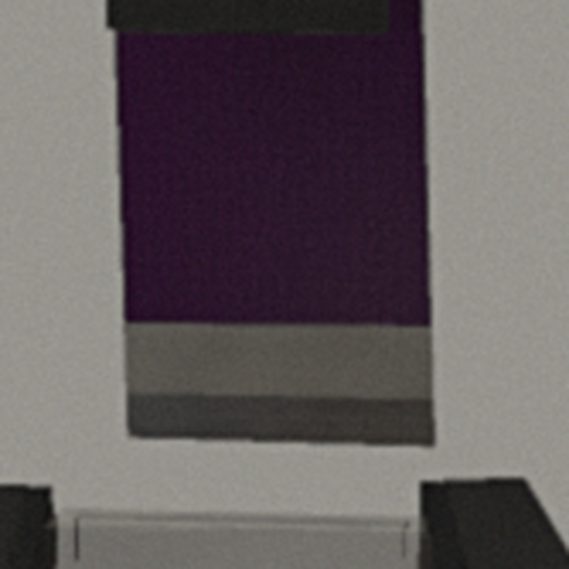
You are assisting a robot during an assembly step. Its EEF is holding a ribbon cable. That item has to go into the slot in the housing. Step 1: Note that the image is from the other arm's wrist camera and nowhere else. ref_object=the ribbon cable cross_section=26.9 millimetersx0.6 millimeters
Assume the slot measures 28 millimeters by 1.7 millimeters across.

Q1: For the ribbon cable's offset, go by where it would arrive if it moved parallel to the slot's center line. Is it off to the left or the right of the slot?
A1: right
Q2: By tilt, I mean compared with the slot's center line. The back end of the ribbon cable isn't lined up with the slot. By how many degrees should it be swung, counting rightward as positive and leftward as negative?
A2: +2°
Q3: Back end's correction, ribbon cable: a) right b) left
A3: a
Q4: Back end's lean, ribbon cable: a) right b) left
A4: b
